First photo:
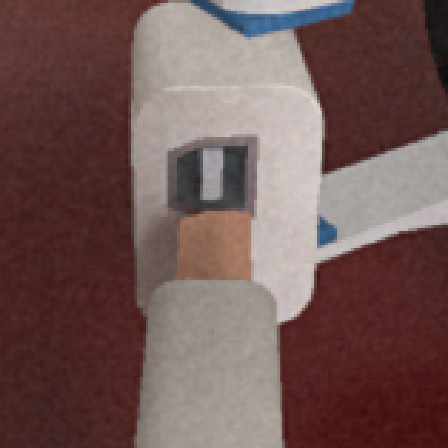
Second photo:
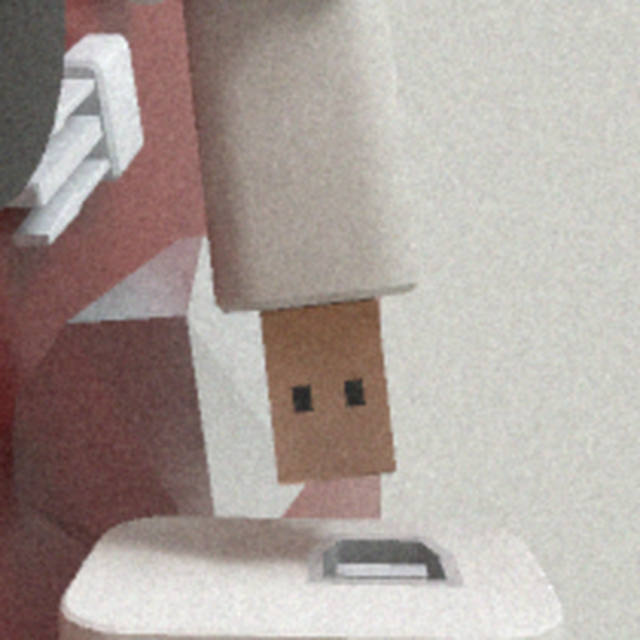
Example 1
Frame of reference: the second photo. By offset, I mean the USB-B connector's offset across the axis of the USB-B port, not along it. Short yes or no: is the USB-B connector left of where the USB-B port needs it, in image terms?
Yes

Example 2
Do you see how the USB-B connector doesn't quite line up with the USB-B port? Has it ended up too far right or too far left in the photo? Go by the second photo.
It's ended up too far left.

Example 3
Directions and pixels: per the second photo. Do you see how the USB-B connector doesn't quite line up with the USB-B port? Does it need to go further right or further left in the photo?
It needs to go further right.

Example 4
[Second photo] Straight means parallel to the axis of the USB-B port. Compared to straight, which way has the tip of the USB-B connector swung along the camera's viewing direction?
Toward the camera

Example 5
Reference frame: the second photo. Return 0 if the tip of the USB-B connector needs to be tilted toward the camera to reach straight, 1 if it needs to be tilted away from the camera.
1

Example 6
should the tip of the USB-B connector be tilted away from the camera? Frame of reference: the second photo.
yes

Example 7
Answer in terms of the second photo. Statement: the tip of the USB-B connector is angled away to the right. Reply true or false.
true
